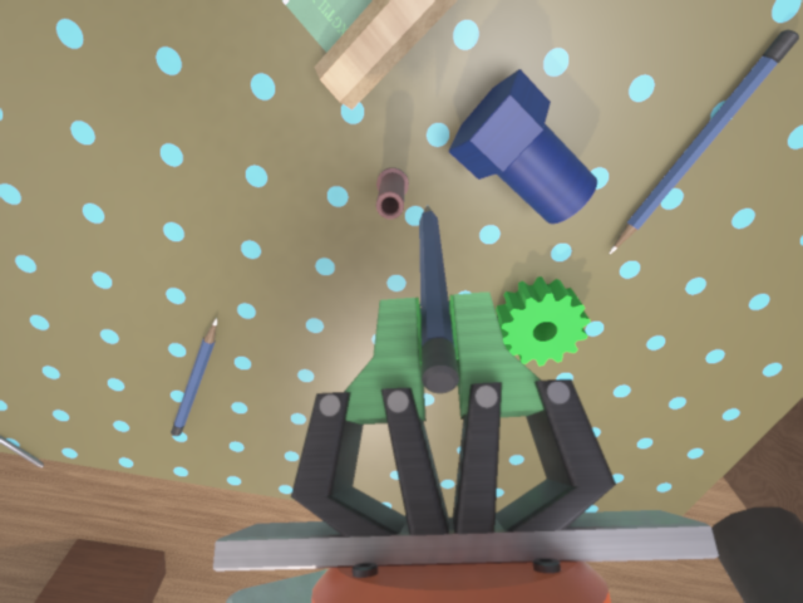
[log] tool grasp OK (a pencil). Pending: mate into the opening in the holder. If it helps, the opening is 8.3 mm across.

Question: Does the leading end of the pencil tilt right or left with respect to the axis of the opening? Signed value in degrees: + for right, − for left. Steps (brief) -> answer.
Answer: Leading end at (427, 205)
50 mm back along its center line: (430, 251)
If it were straight, that would be at (432, 251)
The difference has a component of 2.0 px left
At about 2.91 px/mm, that's 2.0 / 2.91 = 0.7 mm
Its tail end leans asin(0.7 / 50) = 1° that way, so its leading end points right
Answer: +1
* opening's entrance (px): (390, 206)
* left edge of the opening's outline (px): (381, 206)
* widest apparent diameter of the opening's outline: 18 px
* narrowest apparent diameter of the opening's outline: 18 px
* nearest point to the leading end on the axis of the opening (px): (389, 207)
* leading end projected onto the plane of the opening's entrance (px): (427, 203)
